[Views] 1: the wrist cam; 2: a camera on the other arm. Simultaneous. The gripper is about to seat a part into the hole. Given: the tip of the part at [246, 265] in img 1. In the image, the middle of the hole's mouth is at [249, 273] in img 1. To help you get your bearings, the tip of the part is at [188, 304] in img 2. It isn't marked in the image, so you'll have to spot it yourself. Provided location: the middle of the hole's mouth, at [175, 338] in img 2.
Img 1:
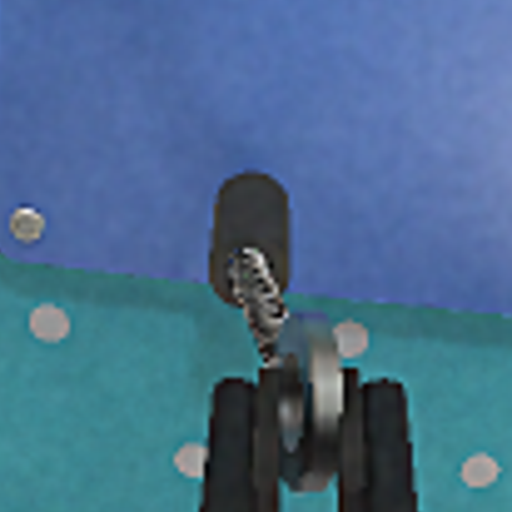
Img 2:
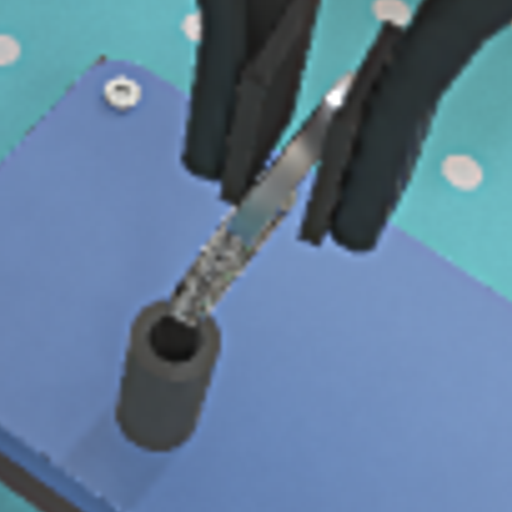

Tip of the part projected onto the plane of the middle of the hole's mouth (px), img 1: [247, 253]

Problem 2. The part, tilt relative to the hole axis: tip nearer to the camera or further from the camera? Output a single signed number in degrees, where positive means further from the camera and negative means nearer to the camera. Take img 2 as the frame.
1

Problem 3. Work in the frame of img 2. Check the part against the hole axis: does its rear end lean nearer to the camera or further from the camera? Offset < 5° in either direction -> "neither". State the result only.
neither
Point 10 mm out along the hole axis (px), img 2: [188, 286]
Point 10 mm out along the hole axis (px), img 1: [247, 320]
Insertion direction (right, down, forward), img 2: [0.02, 0.48, 0.88]
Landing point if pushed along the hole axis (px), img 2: [185, 318]

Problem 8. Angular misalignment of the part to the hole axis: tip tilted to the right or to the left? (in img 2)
Left

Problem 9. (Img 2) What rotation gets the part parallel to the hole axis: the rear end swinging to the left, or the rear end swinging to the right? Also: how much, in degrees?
Left, 12°
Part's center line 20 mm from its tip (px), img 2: [264, 204]
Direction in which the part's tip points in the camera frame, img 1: [-0.22, -0.32, 0.92]
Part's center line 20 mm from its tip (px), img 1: [286, 358]
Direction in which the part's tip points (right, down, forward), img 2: [-0.17, 0.41, 0.90]

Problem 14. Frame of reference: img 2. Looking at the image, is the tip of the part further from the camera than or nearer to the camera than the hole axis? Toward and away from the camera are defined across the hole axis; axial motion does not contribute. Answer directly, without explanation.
Further

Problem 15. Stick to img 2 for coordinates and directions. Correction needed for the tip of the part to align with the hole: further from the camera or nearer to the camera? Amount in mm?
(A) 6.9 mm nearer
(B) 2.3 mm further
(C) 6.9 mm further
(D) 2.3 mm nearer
D
